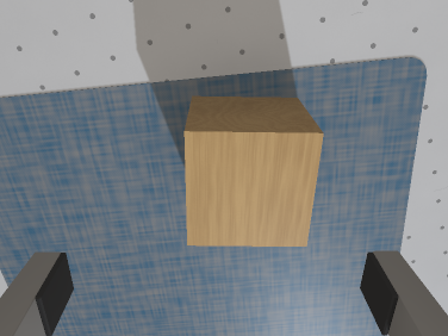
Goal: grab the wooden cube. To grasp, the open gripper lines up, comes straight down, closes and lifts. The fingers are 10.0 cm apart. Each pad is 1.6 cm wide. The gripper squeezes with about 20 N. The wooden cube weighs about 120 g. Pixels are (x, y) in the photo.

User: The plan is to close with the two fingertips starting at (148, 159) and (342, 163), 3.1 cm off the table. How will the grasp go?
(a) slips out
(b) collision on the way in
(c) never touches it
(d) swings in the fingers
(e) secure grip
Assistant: e
